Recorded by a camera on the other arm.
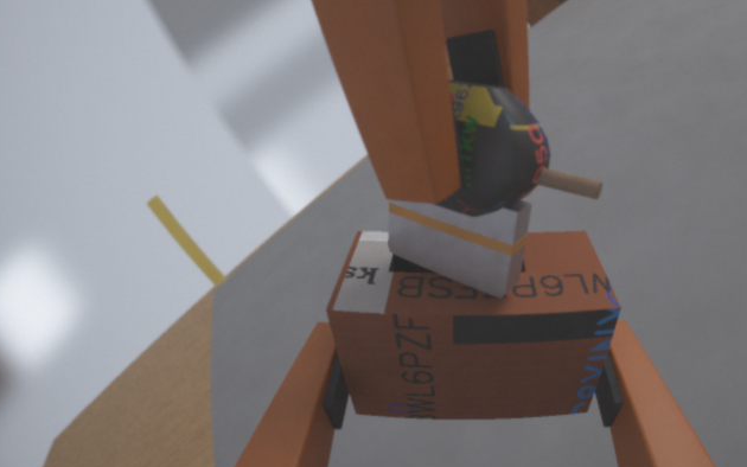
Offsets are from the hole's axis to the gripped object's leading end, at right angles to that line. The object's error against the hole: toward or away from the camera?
Toward
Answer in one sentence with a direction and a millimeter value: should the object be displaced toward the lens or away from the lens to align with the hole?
It should be displaced 5.3 mm away from the lens.
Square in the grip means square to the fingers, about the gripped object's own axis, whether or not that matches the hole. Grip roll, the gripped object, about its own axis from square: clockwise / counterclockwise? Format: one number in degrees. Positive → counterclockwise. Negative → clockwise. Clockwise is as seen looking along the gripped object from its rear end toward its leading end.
0.0
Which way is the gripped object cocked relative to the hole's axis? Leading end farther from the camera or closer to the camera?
closer
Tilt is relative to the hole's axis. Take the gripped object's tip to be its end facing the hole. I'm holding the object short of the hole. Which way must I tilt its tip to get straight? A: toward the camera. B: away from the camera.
B
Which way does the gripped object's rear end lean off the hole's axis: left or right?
right
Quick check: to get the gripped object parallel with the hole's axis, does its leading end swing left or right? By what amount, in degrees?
right, 5.7°
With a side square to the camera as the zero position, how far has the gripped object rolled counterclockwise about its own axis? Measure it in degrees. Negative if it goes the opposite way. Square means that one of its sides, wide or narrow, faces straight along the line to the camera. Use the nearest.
-31.6
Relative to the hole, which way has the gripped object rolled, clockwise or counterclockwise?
clockwise
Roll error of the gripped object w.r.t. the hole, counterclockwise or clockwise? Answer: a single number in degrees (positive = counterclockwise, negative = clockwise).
-32.9
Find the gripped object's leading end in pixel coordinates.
(449, 269)
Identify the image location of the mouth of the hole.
(457, 263)
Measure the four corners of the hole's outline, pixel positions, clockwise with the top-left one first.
(393, 252), (522, 252), (526, 272), (388, 271)
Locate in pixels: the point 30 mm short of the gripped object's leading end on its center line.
(465, 107)
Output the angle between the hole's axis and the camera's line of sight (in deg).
53.7°
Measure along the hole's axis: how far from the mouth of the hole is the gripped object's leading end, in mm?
2.5 mm
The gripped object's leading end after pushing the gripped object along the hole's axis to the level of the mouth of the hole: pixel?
(449, 279)
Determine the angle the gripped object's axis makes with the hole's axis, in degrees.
9.6°
